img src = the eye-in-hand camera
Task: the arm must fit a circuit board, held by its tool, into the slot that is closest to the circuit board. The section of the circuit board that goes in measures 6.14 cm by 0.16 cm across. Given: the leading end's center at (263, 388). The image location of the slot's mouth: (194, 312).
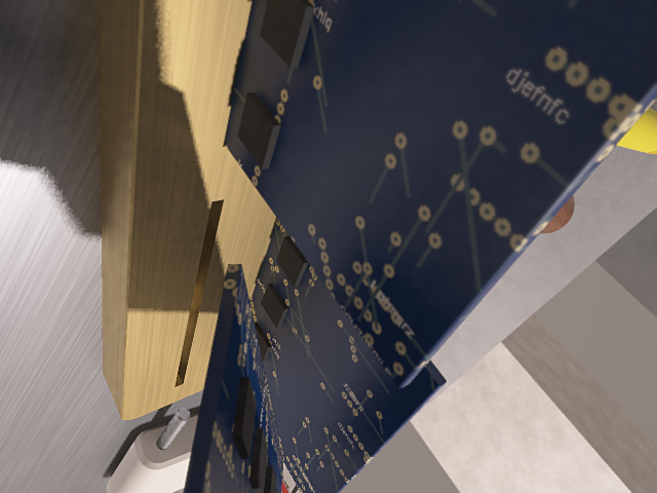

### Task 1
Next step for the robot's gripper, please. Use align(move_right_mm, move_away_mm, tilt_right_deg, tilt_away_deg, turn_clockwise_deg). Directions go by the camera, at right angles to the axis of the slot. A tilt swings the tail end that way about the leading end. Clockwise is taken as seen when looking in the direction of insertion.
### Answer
align(-4.0, 12.2, 32, 13, 19)
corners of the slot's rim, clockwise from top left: (211, 204), (223, 201), (183, 382), (174, 386)
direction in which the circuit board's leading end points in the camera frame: [0.00, -0.73, 0.68]
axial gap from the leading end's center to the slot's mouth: 25 mm
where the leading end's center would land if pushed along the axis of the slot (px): (198, 273)
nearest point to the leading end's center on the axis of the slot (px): (252, 420)
